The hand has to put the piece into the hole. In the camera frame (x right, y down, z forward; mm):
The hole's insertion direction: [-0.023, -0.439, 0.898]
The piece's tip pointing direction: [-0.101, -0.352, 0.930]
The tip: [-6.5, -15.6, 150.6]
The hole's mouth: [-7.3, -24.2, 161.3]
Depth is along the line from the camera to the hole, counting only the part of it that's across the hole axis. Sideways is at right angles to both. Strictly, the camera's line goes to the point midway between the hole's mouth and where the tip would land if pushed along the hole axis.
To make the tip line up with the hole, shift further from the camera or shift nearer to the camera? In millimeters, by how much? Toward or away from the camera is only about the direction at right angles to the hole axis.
3.0 mm nearer
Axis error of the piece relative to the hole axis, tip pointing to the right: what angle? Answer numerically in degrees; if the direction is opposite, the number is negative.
-4
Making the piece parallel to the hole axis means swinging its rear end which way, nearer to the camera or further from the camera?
Further
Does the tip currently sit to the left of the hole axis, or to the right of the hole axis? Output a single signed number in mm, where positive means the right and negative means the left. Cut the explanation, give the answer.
0.6
